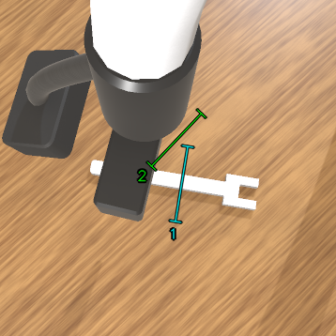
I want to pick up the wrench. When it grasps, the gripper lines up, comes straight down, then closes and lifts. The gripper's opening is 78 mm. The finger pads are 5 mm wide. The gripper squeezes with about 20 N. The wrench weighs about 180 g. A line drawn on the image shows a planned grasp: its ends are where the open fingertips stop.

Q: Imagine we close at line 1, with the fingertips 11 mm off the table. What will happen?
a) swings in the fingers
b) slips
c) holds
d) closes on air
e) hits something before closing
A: d
